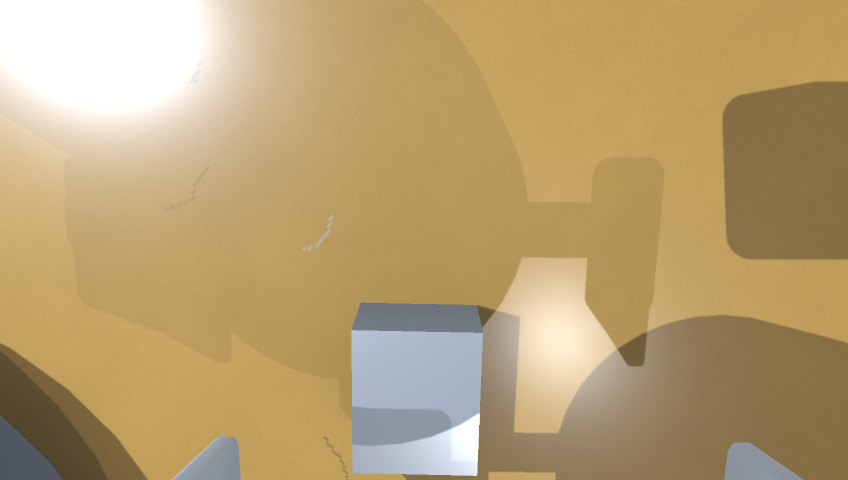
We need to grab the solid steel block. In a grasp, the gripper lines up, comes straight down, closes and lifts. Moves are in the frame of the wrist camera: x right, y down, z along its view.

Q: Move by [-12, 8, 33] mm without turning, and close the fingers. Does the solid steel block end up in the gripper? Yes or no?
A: Yes

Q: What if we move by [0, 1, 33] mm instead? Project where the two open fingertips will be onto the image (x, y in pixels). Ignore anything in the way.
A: [280, 428] and [658, 432]

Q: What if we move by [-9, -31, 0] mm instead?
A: [192, 306] and [675, 310]
